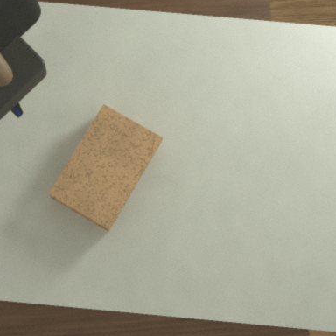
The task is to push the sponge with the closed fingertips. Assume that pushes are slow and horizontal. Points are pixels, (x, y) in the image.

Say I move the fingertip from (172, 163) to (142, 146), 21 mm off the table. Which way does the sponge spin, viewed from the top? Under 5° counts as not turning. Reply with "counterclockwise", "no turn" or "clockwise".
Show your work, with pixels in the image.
In the image, it goes mostly left.
The center of mass is at (106, 168).
The push's line passes above the center of mass.
Pushing left, above the center of mass, turns it counterclockwise.
Answer: counterclockwise
